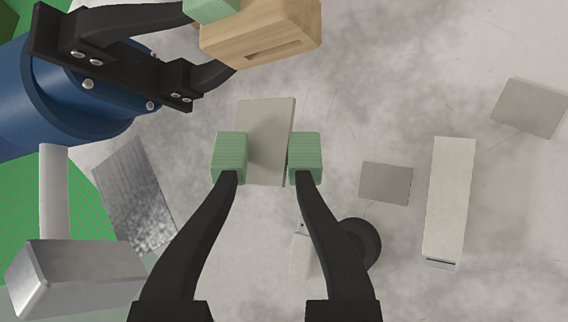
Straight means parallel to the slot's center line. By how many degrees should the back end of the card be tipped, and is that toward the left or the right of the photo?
7°, toward the right.
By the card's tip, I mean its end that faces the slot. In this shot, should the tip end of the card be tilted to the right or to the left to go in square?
It should be tilted to the left.
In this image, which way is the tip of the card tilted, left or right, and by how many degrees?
Right, 7 degrees
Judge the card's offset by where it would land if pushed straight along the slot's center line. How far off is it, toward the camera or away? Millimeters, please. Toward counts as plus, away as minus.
+4 mm
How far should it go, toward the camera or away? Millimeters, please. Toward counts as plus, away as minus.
-4 mm
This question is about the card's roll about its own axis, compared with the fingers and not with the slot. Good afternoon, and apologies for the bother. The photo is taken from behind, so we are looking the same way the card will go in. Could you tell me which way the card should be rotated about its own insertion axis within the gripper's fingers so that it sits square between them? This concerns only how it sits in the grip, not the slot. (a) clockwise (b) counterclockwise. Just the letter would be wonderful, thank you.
a
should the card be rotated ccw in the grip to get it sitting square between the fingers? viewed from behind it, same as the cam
no
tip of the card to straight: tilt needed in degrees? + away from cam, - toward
+2°
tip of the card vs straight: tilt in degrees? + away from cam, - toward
-2°
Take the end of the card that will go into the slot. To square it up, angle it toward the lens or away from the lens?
Away from the lens
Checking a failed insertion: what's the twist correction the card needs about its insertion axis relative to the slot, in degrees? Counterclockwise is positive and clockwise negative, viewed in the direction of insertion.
3°
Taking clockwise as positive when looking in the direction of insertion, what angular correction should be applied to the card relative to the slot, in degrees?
-3°
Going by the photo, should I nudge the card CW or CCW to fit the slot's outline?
Nudge it 3° CCW.
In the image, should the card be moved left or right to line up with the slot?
Right
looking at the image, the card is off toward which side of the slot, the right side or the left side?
the left side
